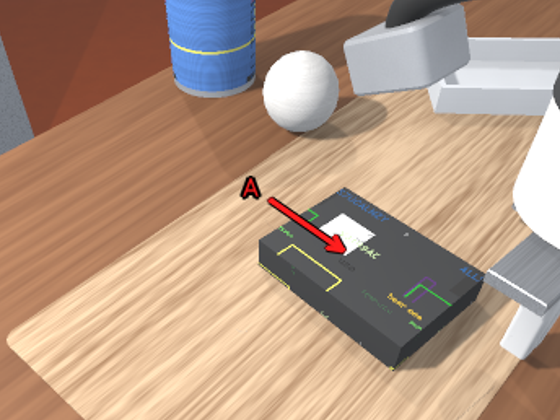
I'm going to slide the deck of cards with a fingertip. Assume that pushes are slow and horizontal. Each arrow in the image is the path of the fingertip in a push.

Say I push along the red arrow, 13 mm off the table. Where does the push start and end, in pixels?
From (270, 200) to (342, 250)

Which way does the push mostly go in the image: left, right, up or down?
right

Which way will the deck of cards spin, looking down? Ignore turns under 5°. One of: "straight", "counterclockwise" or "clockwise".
straight
